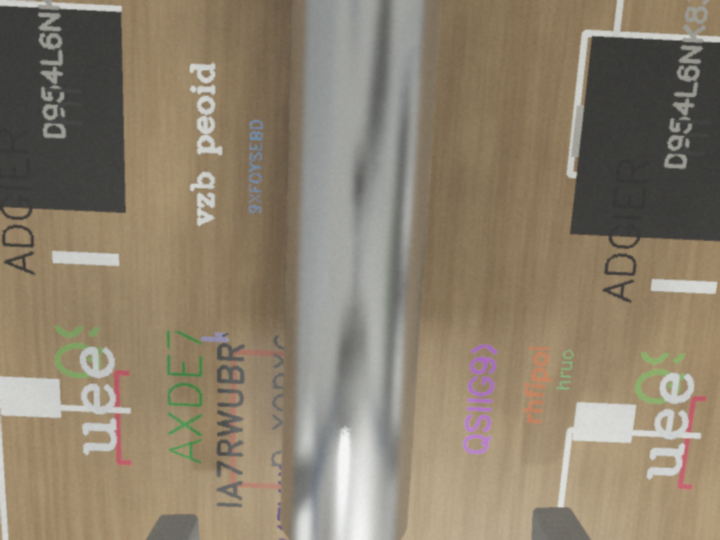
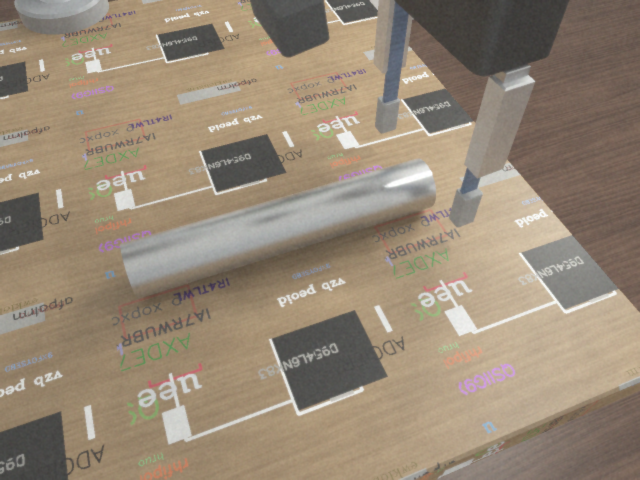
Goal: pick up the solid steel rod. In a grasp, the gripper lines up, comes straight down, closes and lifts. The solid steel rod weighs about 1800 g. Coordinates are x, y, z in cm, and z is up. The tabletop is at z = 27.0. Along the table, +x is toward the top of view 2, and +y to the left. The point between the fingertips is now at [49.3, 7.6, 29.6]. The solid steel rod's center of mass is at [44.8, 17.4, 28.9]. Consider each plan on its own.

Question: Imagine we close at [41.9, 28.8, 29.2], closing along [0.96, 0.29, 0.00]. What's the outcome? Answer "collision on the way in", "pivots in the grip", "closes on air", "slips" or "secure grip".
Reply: closes on air

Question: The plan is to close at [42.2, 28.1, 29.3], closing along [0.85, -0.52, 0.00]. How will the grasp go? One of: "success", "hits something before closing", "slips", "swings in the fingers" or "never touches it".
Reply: slips

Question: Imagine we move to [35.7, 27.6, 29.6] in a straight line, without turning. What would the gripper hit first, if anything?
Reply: The solid steel rod
